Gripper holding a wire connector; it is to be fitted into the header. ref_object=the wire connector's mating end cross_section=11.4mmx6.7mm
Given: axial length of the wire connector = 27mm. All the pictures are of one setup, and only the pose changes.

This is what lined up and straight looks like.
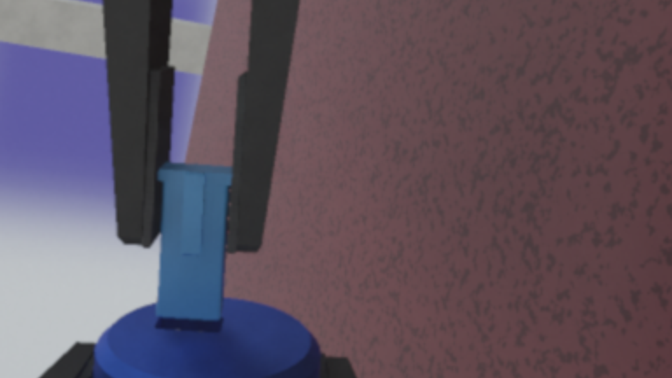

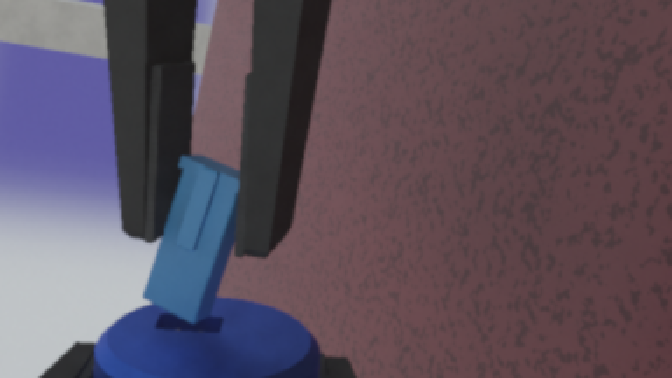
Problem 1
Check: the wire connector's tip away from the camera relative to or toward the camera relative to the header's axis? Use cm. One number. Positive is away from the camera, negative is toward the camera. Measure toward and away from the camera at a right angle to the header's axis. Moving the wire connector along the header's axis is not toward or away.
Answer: -0.08
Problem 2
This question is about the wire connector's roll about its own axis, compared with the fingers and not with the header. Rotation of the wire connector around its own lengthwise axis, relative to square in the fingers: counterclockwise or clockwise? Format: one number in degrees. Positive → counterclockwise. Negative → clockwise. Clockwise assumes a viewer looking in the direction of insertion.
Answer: -7
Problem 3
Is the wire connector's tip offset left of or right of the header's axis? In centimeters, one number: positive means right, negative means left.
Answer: -0.26
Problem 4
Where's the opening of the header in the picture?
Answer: (189, 322)

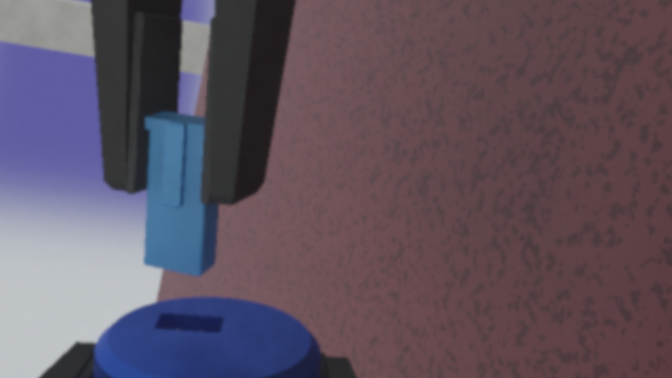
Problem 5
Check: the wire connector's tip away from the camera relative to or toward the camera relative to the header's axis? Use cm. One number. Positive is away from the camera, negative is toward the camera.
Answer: -0.09
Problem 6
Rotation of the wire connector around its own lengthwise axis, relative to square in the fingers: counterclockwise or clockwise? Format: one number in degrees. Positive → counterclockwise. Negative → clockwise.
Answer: -1
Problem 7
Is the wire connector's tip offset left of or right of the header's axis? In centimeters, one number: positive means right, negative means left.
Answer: -0.24
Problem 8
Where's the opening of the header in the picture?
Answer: (189, 322)

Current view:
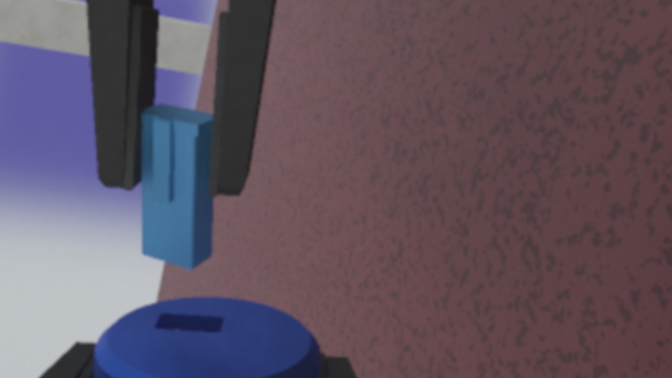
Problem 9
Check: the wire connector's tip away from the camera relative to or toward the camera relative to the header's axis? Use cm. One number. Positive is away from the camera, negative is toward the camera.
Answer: 0.05
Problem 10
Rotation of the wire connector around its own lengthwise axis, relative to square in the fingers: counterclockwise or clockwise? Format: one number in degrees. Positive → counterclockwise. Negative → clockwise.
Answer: -27
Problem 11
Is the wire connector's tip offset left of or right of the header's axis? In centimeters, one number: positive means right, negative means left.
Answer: -0.30
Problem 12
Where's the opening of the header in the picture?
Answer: (189, 322)

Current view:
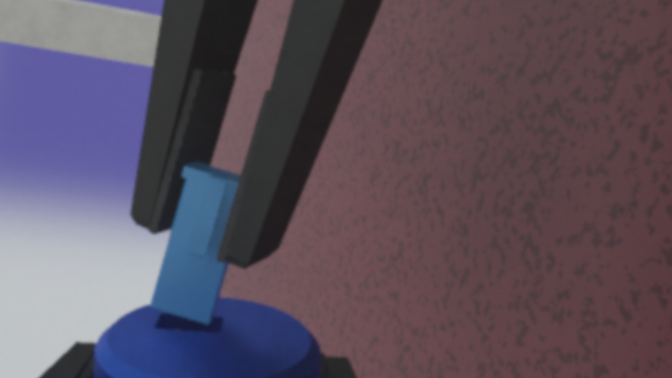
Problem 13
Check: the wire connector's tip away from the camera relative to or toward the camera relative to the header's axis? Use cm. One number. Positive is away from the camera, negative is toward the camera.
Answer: 0.24
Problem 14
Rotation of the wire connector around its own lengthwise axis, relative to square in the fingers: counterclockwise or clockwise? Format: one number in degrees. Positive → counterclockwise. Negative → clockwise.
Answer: 16
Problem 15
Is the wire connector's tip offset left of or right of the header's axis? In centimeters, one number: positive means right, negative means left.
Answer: -0.15
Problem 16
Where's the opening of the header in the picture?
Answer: (189, 322)

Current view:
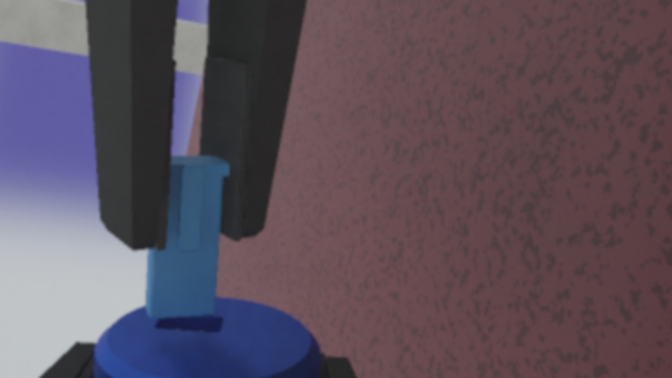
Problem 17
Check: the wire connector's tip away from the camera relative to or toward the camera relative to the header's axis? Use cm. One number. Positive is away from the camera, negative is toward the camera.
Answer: -0.44
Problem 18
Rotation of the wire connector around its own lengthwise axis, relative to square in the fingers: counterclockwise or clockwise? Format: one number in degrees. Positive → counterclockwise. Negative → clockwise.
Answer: -15
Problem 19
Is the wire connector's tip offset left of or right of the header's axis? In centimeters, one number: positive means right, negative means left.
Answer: -0.19
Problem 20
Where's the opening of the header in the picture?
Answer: (189, 322)

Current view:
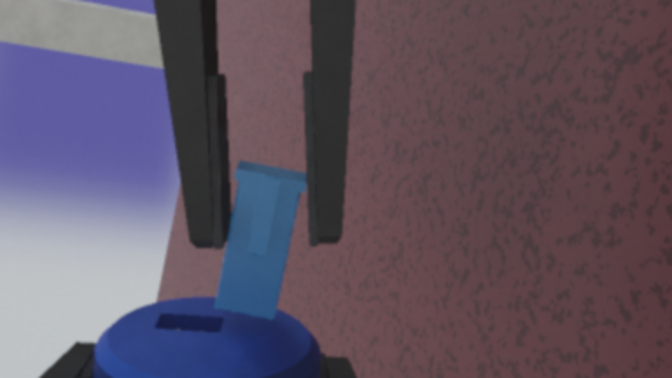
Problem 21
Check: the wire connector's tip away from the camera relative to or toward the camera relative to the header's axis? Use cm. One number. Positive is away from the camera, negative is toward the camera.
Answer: 0.29
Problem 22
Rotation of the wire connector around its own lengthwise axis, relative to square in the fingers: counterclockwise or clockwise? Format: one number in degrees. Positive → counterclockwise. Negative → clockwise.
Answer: -1
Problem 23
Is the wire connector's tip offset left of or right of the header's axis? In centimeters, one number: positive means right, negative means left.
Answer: 1.02
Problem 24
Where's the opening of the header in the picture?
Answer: (189, 322)

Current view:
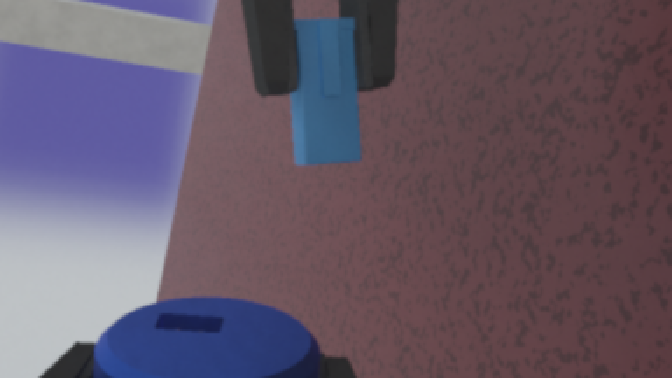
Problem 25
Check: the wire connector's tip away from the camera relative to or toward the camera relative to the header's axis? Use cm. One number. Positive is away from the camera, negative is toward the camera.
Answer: 0.54
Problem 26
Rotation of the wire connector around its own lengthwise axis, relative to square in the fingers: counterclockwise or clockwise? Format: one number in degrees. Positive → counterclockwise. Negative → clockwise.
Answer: 8
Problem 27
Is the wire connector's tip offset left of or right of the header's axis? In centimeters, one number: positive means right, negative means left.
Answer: 2.36
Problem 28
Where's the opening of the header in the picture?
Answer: (189, 322)
